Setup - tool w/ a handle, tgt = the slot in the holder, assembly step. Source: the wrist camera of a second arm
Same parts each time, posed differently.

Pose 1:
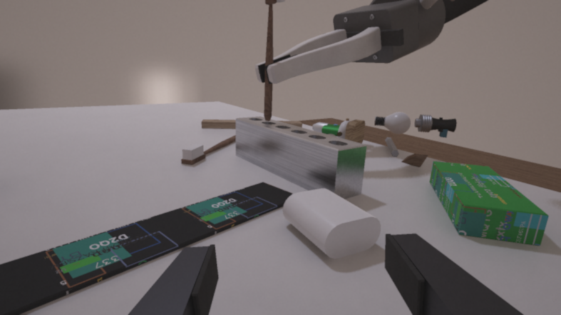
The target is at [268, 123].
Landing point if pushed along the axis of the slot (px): [267, 122]
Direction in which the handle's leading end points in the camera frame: [-0.04, 0.96, 0.28]

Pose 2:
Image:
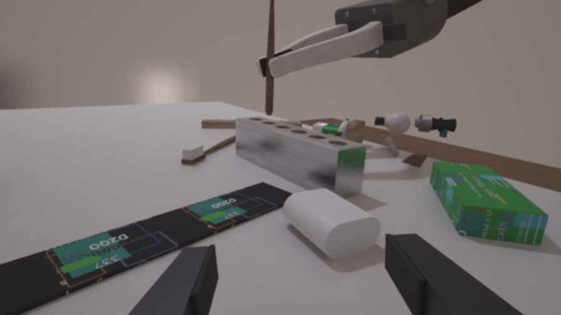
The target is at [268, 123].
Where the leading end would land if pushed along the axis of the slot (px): [268, 123]
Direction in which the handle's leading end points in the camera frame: [-0.04, 0.96, 0.28]

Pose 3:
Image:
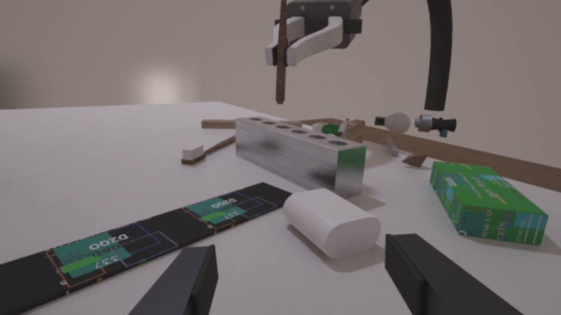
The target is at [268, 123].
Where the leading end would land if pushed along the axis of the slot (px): [279, 122]
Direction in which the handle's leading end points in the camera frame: [-0.04, 0.96, 0.28]

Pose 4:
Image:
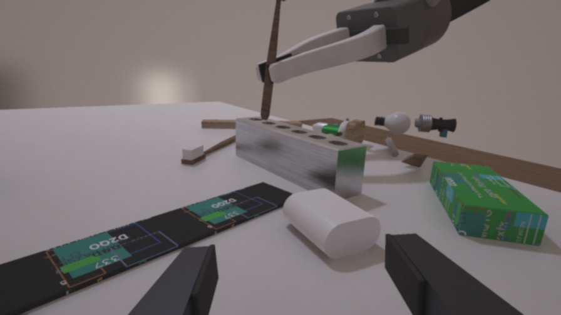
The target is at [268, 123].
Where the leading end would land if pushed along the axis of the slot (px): [264, 123]
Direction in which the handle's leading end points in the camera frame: [-0.13, 0.90, 0.41]

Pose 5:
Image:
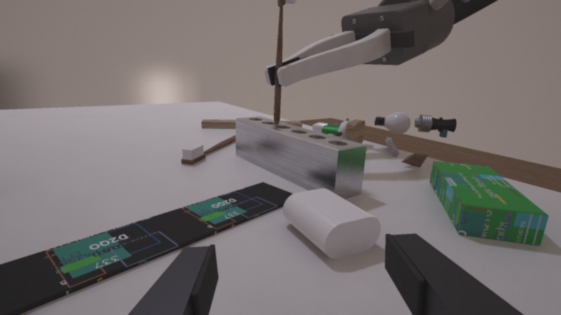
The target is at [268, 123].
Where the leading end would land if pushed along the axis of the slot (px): [276, 124]
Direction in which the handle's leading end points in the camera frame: [-0.04, 0.96, 0.28]

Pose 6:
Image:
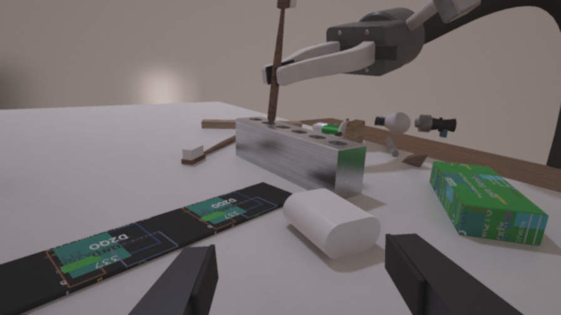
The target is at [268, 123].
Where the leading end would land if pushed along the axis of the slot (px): [270, 122]
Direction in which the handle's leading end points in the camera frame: [-0.11, 0.97, 0.22]

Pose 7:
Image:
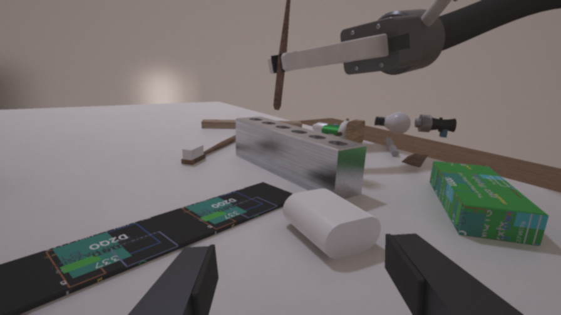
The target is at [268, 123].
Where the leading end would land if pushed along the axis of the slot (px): [276, 121]
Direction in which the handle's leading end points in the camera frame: [-0.11, 0.97, 0.21]
